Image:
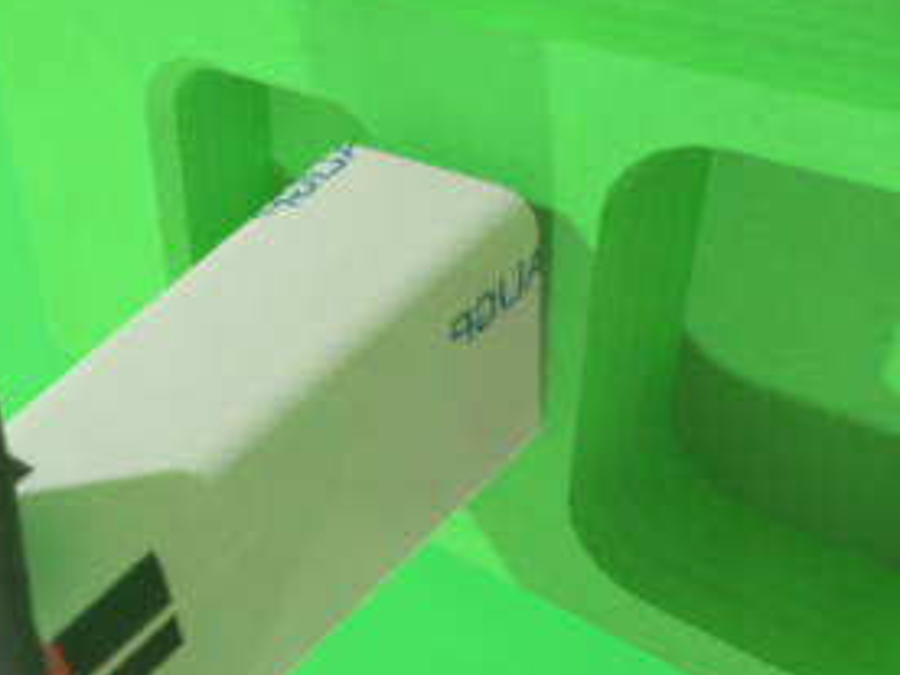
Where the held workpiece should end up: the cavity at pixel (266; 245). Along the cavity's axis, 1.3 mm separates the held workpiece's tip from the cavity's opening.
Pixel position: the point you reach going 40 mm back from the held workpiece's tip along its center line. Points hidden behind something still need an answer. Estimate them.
[112, 585]

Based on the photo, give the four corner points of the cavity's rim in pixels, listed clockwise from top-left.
[153, 64], [372, 129], [375, 421], [186, 333]

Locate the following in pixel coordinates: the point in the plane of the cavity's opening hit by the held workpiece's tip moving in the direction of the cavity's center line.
[445, 287]

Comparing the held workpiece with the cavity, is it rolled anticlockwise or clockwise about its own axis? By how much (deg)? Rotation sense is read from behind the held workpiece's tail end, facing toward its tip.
anticlockwise, 2°

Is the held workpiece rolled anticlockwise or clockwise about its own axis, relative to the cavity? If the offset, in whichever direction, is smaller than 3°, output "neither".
neither

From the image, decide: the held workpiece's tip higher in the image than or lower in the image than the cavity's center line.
lower

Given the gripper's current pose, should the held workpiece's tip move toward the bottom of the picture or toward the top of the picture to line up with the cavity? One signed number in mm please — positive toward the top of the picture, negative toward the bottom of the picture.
13.0

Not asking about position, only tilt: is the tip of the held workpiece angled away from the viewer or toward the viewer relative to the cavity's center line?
toward

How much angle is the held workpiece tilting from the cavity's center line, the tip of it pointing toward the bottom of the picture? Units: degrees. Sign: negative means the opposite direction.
-3

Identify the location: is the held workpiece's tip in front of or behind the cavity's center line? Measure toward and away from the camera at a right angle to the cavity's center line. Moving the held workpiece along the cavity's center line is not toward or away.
in front

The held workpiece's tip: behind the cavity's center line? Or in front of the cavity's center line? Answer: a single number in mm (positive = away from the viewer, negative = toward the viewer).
-15.4
